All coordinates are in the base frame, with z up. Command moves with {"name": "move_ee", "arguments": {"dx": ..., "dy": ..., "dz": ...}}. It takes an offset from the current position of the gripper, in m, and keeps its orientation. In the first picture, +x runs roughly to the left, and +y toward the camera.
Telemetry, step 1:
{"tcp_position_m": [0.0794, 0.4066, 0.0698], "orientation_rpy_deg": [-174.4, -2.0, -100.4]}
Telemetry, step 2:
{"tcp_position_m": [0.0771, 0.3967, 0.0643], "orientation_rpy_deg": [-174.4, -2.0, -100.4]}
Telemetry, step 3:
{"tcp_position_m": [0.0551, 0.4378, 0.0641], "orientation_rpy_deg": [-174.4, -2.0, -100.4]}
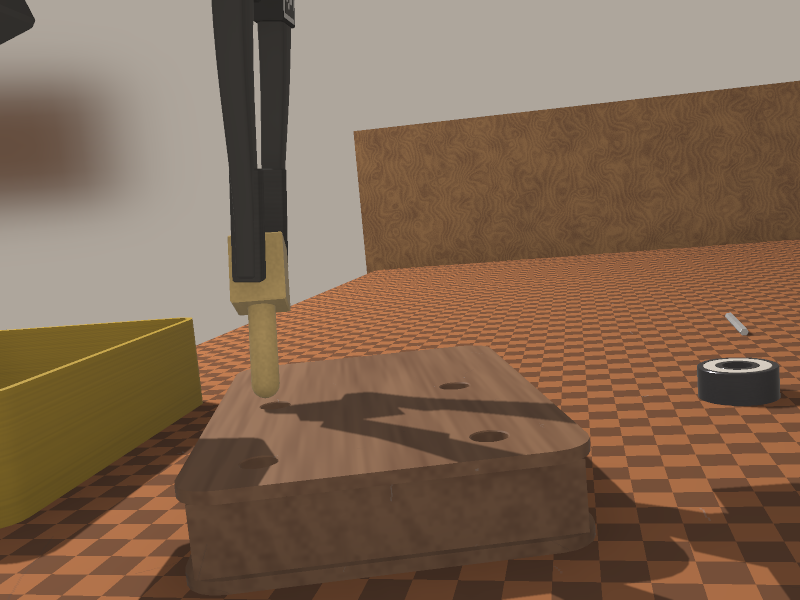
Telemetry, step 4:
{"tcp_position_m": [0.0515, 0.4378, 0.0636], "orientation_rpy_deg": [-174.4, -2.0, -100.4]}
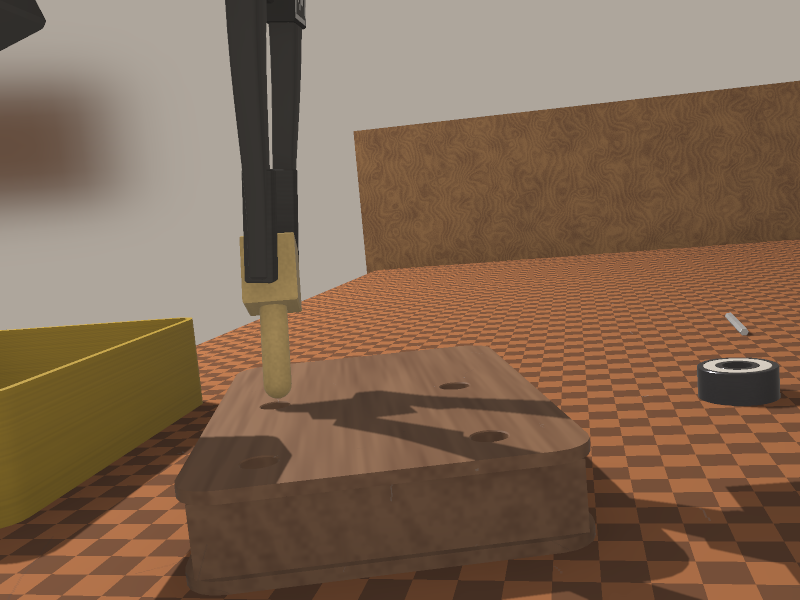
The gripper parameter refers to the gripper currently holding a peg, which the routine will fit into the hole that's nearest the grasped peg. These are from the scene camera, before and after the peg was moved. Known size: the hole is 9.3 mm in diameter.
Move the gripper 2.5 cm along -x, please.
{"name": "move_ee", "arguments": {"dx": -0.0250, "dy": 0.0000, "dz": 0.0000}}
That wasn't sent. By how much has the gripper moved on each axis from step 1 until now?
[-0.0279, 0.0312, -0.0062]
